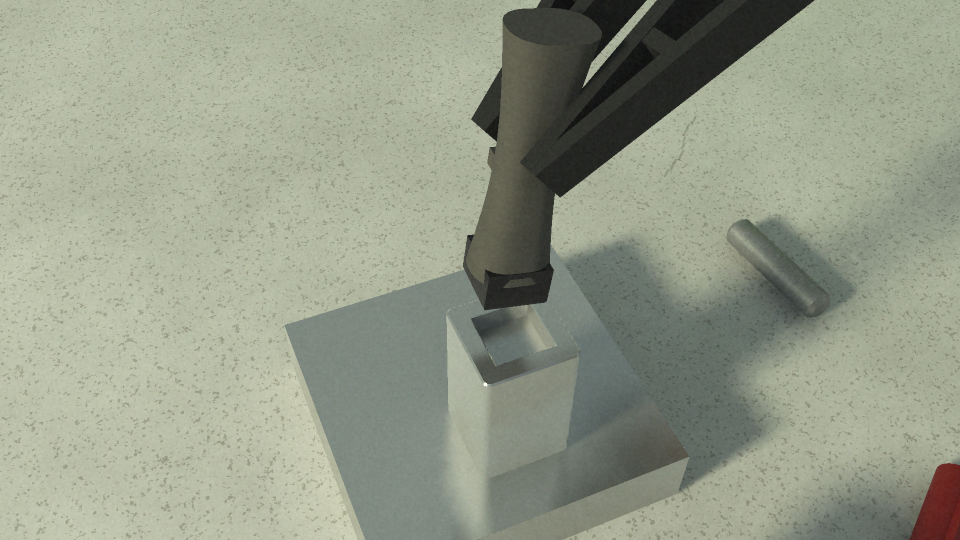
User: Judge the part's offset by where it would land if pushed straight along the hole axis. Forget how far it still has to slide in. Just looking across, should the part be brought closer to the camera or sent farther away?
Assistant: farther away

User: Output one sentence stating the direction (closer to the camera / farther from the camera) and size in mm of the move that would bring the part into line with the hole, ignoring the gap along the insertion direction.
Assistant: Move it 0.7 mm farther from the camera.

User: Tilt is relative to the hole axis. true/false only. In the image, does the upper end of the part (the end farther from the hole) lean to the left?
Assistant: false

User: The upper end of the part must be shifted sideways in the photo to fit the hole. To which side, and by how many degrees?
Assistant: Left, 6°

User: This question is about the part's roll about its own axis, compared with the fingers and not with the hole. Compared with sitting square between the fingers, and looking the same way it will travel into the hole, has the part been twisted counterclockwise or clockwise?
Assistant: clockwise

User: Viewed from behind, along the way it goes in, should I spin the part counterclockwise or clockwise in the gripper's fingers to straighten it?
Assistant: counterclockwise

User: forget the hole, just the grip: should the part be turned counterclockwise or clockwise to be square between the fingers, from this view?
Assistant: counterclockwise

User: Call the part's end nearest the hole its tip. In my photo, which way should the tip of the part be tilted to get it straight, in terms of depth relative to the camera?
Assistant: Away from the camera

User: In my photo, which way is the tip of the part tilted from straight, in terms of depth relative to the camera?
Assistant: Toward the camera

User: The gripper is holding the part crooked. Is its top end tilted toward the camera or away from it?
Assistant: away

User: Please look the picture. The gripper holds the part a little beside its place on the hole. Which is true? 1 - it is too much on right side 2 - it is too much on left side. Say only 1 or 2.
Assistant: 2

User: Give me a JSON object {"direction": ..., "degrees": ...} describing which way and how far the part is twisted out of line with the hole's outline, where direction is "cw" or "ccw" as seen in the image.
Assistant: {"direction": "cw", "degrees": 5}

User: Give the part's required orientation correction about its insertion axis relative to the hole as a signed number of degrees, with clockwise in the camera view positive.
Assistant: -5°
